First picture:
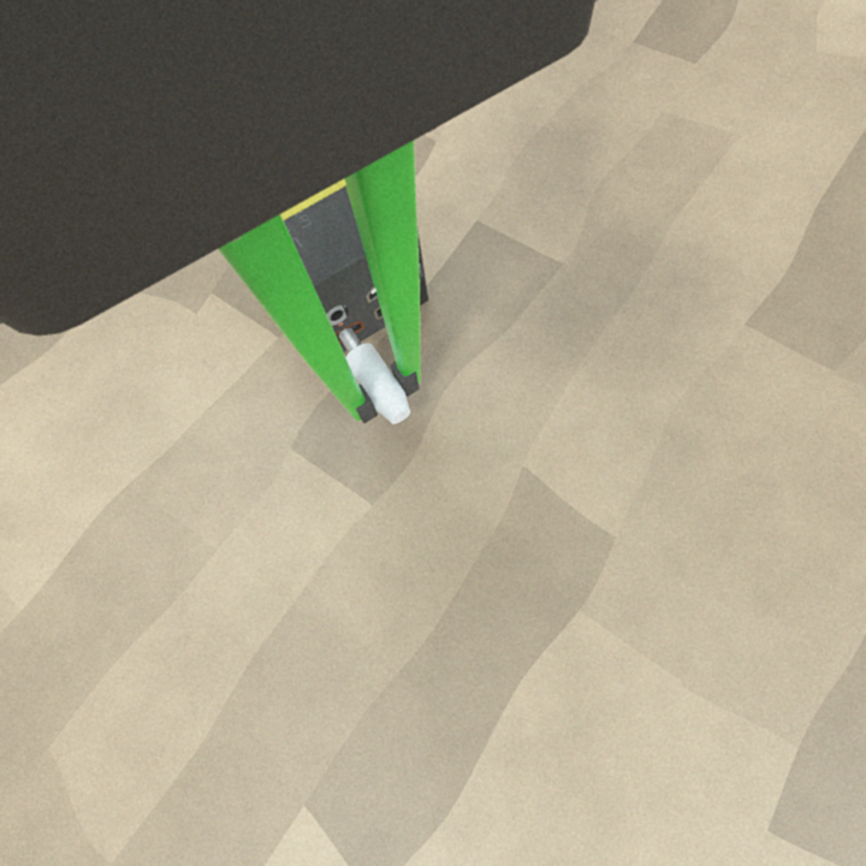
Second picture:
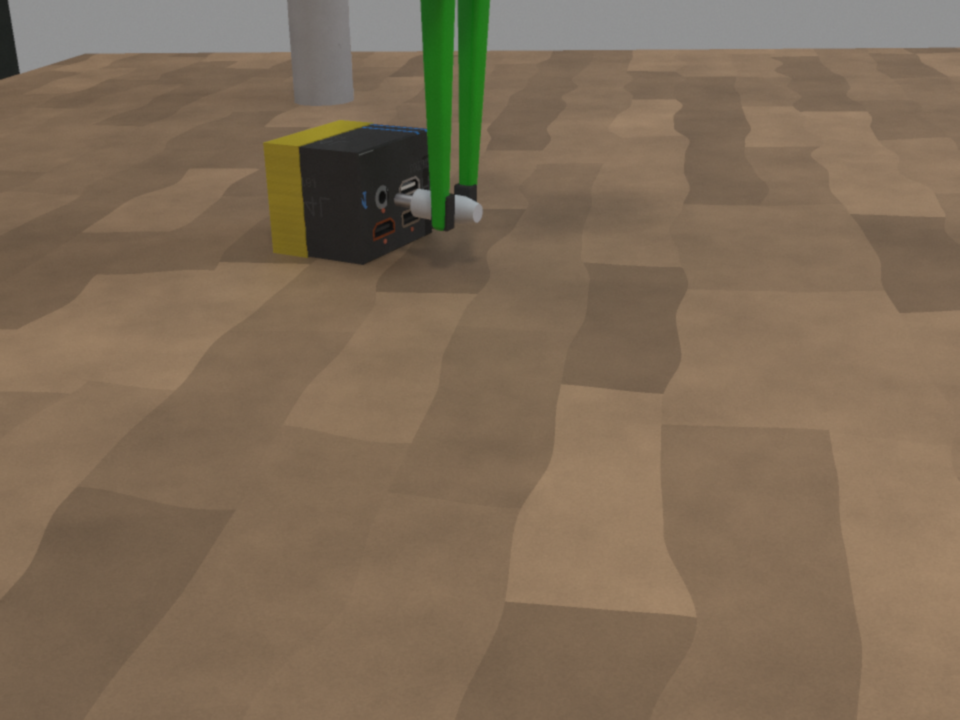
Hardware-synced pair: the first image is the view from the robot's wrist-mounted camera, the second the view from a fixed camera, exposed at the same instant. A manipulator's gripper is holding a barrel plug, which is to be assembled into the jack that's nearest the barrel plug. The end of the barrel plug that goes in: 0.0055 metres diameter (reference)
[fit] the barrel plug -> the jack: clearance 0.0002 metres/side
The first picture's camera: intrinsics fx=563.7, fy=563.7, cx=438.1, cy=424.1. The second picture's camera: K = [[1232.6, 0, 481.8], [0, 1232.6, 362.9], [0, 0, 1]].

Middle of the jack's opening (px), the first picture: (336, 315)
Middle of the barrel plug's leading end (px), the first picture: (344, 332)
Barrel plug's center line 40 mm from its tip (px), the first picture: (400, 416)
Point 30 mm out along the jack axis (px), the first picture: (378, 374)
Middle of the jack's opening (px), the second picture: (382, 197)
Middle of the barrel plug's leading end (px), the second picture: (396, 199)
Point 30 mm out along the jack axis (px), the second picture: (442, 204)
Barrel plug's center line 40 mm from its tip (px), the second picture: (477, 213)
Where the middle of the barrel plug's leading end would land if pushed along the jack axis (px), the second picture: (380, 197)
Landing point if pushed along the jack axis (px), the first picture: (333, 316)
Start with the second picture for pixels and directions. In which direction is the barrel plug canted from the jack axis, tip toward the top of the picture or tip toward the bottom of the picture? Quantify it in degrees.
Up, 2°
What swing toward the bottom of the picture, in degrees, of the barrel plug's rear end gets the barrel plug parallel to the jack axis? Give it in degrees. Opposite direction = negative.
-2
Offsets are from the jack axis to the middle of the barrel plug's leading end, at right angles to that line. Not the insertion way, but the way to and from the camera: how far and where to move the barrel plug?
1 mm farther from the camera
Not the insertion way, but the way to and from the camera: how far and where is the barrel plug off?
1 mm too close to the camera
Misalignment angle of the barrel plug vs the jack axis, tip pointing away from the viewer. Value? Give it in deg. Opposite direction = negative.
0
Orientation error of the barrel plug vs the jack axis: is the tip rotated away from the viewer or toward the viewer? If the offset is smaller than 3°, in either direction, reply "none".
none
